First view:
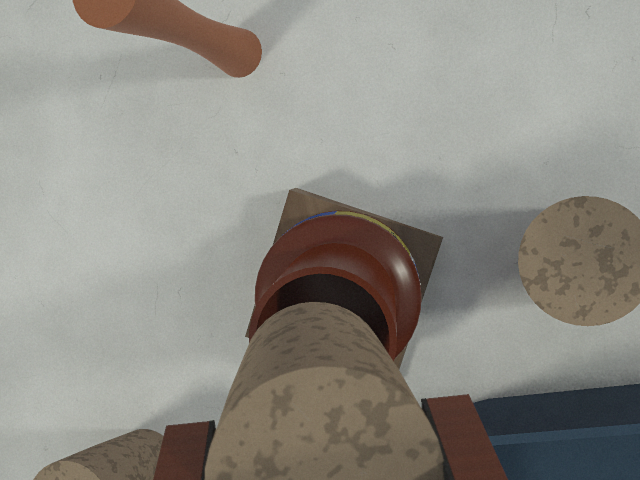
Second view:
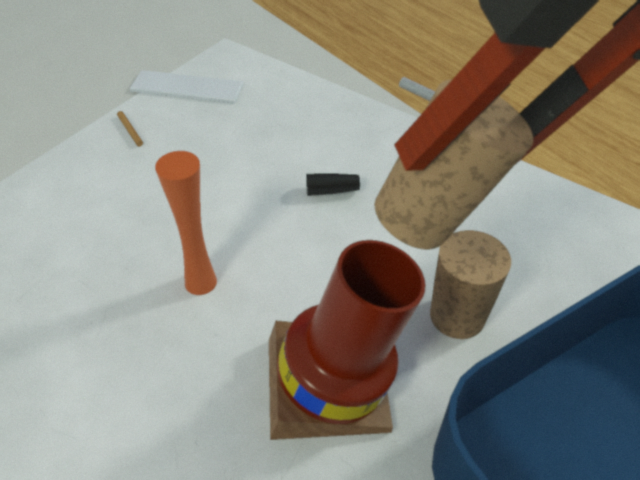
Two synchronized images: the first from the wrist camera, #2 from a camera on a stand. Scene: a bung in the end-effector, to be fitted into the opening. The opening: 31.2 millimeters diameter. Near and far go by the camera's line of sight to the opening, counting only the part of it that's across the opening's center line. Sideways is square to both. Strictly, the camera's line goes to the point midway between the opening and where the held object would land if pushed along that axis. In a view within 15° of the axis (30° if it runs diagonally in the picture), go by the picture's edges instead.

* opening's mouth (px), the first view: (322, 340)
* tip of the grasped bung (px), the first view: (314, 371)
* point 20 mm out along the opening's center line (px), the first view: (313, 363)
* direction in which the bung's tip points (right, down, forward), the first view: [-0.04, -0.15, 0.99]
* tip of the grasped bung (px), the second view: (410, 218)
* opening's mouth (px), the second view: (381, 274)
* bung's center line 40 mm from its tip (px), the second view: (474, 129)
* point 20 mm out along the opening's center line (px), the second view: (400, 238)
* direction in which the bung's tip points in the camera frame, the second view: [-0.38, 0.64, 0.67]
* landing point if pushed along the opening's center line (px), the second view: (383, 271)
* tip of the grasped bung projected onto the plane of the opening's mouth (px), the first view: (326, 336)
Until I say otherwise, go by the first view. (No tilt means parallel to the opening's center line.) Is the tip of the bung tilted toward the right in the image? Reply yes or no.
no
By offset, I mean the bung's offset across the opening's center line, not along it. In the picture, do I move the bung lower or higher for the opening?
Move it lower in the picture.
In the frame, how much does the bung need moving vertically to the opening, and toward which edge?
1.0 mm, toward the bottom edge
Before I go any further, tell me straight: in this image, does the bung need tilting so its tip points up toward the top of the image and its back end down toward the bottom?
No
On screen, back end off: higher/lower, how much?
Lower, 2.5°
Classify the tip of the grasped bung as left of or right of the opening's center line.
right
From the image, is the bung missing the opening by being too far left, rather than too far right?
No
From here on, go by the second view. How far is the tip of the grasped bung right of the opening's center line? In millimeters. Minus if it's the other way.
0.0
